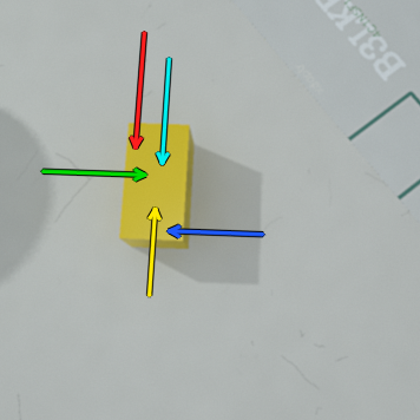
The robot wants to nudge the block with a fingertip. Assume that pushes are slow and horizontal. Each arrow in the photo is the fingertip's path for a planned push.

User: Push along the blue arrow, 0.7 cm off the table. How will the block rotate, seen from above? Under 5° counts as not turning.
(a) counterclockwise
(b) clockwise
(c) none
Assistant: b

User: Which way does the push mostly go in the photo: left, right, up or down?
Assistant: left
